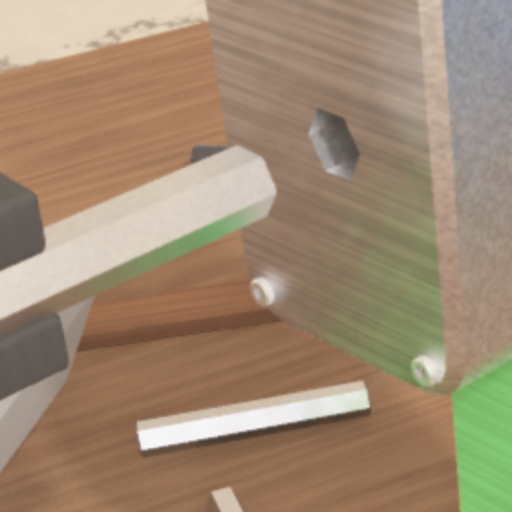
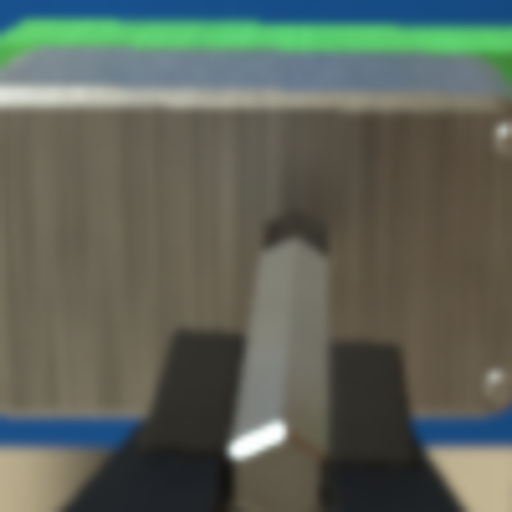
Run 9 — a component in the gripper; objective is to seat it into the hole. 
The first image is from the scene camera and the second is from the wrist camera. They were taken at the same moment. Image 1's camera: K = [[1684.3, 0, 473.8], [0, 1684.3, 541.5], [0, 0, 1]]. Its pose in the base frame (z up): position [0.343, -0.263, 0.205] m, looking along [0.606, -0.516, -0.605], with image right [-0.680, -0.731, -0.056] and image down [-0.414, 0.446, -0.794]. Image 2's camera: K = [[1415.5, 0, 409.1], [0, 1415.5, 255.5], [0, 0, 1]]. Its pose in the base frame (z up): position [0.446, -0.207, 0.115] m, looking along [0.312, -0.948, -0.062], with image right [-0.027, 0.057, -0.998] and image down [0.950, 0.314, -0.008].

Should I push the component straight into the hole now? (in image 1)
No. Turn the component 4 deg anticlockwise, as seen from its rear end. Then guide it straight in.
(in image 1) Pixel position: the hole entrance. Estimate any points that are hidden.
(334, 144)
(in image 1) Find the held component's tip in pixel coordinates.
(255, 179)
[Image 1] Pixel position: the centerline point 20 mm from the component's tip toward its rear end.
(119, 239)
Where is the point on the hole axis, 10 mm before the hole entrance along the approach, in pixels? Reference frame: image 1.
(272, 172)
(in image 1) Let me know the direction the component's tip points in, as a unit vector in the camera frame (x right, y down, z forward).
[0.70, -0.46, 0.54]
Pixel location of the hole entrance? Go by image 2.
(295, 244)
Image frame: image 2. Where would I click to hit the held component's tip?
(292, 272)
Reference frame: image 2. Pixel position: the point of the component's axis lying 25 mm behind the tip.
(287, 342)
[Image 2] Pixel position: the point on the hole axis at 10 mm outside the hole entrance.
(294, 266)
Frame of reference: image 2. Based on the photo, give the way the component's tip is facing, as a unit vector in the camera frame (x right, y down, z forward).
[-0.06, -0.28, 0.96]
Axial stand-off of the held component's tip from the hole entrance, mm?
13 mm
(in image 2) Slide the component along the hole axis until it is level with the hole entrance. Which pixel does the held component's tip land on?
(295, 243)
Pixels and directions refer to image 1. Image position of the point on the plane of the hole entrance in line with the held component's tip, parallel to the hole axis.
(334, 144)
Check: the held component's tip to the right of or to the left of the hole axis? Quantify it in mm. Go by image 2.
0 mm
